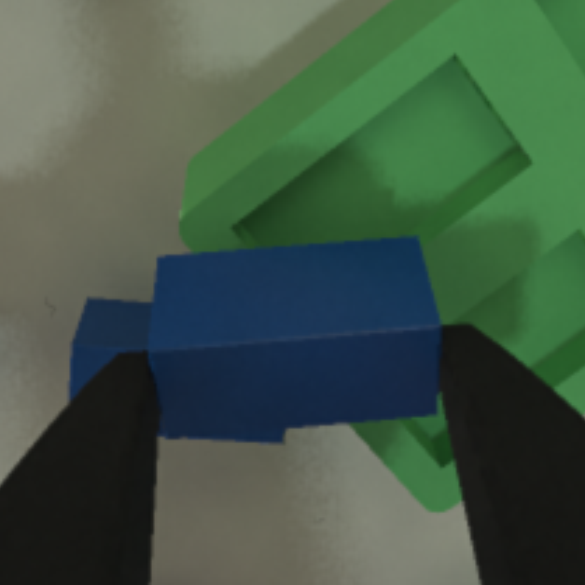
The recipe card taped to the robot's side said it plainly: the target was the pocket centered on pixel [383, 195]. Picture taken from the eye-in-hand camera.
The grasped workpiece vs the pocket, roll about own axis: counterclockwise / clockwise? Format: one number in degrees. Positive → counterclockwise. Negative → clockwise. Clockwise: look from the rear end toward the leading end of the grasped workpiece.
-34

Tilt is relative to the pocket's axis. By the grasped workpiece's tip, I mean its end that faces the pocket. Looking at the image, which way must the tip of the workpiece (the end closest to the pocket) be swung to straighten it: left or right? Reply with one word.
left

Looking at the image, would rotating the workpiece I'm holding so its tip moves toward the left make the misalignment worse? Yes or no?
No

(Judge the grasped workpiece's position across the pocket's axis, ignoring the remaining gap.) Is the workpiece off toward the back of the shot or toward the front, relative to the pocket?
Toward the back

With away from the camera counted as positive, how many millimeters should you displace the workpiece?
-9 mm

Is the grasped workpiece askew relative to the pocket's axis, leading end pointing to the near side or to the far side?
Near side

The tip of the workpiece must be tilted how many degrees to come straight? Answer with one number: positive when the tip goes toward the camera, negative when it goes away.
-15°
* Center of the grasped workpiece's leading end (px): (292, 289)
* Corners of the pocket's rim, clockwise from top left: (229, 227), (455, 53), (533, 163), (316, 326)
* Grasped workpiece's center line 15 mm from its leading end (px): (297, 352)
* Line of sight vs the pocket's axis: 19 degrees
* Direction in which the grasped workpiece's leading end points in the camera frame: [-0.10, -0.57, 0.81]
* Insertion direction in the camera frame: [-0.13, -0.33, 0.94]
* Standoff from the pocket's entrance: 5 mm
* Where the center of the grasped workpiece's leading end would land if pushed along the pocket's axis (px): (290, 278)
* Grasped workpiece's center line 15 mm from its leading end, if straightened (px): (298, 328)
